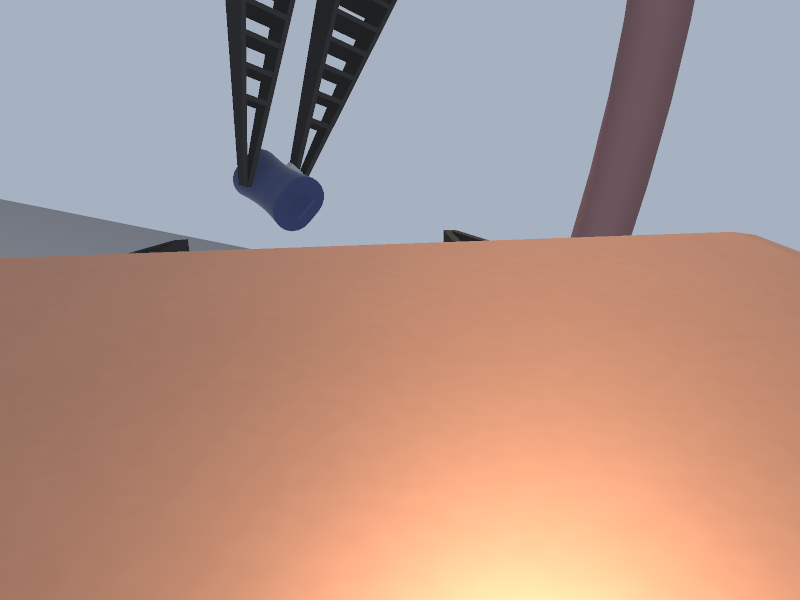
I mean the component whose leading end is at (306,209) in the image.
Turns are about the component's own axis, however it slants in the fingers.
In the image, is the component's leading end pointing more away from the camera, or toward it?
Toward
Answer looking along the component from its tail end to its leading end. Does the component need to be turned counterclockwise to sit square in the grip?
No
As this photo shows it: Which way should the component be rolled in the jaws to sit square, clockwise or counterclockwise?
Counterclockwise
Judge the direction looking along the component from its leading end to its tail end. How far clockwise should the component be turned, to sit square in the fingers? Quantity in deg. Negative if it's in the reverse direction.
-23
